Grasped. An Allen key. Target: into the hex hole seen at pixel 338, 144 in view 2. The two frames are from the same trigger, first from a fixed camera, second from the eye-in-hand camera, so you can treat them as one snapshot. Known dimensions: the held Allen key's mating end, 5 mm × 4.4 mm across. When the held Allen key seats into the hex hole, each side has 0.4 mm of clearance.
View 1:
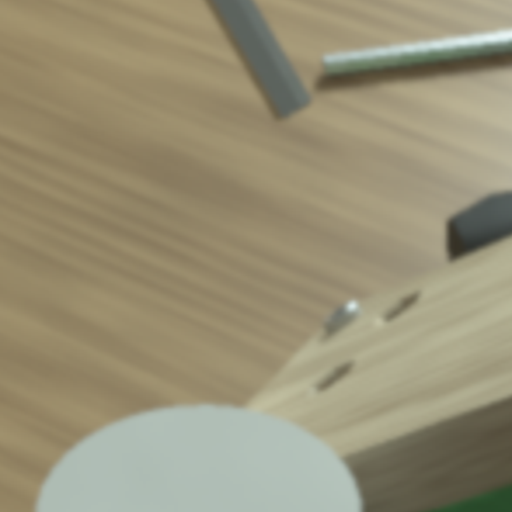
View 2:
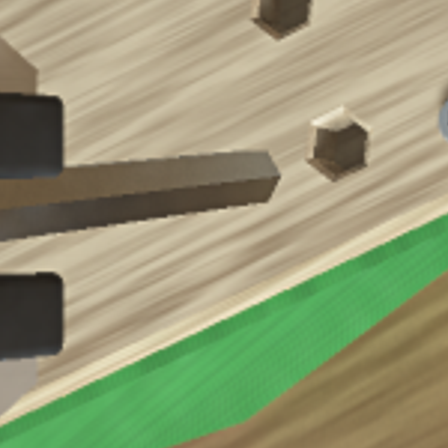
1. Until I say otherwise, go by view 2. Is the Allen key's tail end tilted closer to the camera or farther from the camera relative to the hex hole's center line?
Closer
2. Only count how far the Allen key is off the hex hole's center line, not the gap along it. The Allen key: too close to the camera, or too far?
Too close
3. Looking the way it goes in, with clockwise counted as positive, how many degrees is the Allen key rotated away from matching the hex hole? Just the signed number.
+23
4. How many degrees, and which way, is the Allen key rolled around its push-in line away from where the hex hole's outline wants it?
23° clockwise.
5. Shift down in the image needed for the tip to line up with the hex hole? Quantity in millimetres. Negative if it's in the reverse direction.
-4
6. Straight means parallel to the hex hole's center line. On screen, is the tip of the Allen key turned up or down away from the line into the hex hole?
up
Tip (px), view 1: [295, 112]
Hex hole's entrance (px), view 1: [397, 308]
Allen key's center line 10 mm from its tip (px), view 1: [252, 39]
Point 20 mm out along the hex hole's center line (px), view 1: [300, 172]
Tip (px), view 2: [254, 176]
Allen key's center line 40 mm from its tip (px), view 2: [45, 200]
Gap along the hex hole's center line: 26 mm
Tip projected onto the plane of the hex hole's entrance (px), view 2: [362, 193]
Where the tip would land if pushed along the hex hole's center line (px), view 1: [417, 285]
